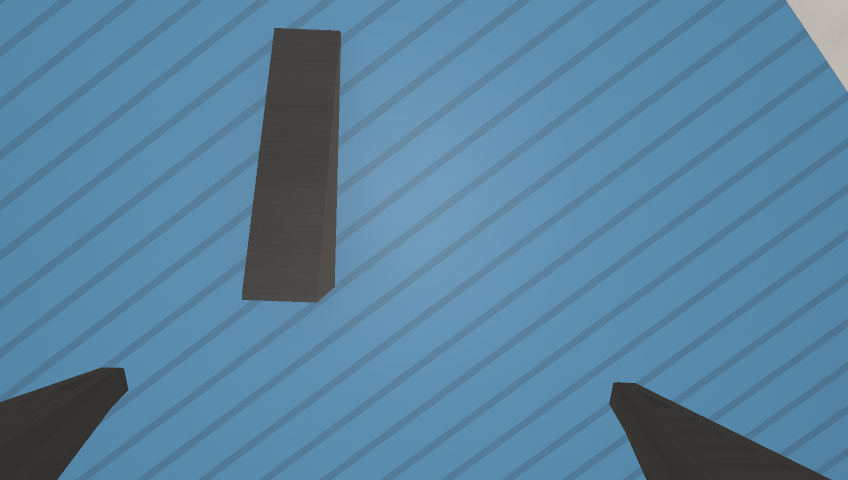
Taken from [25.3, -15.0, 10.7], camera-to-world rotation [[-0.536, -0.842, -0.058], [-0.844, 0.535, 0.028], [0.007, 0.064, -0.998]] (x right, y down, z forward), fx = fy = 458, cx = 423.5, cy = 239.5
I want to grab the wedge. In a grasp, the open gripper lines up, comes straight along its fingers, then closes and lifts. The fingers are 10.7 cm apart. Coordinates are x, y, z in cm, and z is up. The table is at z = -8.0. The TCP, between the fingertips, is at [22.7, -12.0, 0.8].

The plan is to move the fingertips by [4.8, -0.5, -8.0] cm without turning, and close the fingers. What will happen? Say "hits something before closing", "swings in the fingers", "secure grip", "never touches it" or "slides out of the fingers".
secure grip

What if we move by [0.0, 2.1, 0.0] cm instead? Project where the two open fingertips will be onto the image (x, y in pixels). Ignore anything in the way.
[47, 429] and [529, 443]

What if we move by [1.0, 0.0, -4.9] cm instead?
[204, 297] and [532, 307]

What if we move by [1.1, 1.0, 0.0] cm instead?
[60, 363] and [546, 377]
